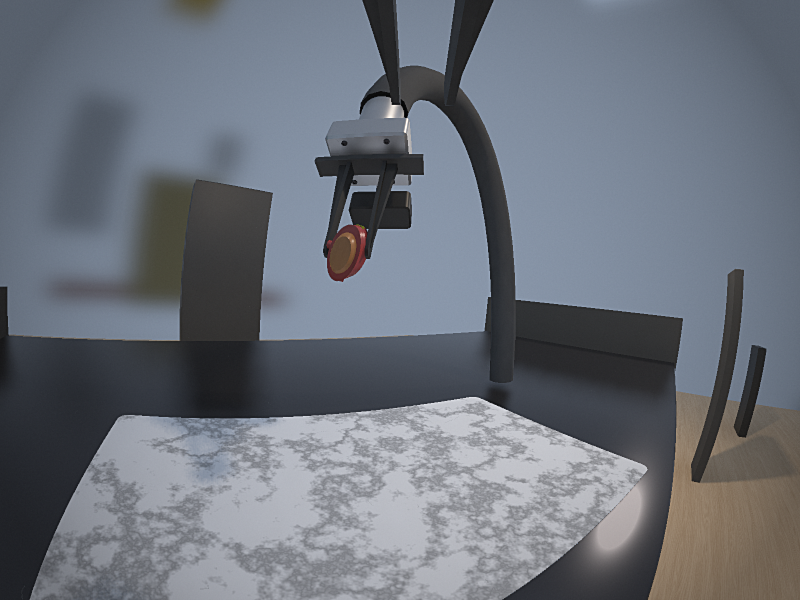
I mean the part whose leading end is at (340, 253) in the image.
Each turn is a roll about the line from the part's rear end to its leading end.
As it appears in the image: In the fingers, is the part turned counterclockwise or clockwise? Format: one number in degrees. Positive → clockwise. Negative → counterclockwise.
18
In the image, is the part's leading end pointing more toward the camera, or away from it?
Toward
